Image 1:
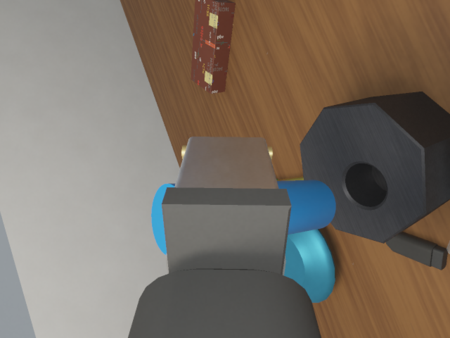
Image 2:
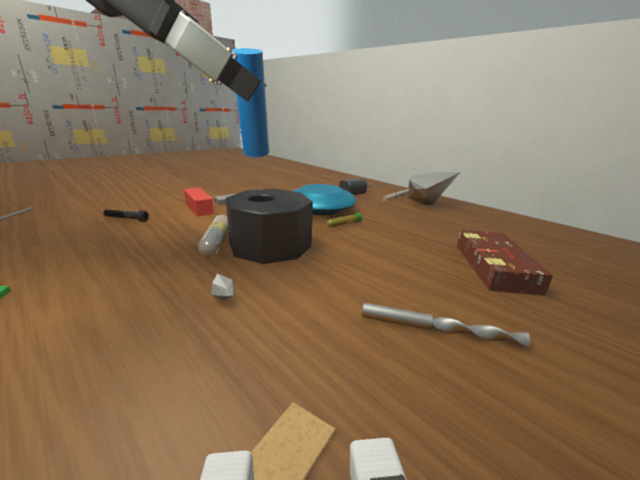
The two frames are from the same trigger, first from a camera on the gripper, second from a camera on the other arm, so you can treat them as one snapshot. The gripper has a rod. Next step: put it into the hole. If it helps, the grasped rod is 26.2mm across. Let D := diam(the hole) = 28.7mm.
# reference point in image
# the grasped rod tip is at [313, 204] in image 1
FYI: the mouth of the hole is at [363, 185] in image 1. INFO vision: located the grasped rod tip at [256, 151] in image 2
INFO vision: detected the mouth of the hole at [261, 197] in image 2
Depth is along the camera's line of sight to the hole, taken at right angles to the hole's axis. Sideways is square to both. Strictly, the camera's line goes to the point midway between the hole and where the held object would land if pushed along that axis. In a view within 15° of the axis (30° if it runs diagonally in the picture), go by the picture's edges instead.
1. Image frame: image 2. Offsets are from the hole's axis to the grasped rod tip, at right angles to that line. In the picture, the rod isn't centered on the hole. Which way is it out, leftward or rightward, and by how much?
Leftward, 3.0 mm
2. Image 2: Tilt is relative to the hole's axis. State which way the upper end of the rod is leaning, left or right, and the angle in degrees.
Left, 3 degrees
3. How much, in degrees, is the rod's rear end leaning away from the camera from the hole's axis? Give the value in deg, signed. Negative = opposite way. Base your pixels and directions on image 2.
-16
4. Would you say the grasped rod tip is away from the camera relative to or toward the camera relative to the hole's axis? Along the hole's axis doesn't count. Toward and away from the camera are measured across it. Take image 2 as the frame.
Toward
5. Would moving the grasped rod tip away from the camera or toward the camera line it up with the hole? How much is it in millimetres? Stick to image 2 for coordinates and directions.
5.1 mm away
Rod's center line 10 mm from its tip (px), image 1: [302, 205]
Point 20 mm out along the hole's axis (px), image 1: [343, 195]
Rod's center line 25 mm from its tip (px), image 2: [254, 127]
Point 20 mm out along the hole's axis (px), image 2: [260, 179]
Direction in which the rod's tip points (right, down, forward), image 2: [-0.04, 0.77, 0.64]
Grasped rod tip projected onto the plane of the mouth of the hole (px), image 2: [258, 199]
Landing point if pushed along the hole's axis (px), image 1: [368, 179]
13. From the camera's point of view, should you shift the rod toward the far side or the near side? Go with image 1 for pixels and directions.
The far side
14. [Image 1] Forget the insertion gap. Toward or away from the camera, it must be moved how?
Away from the camera
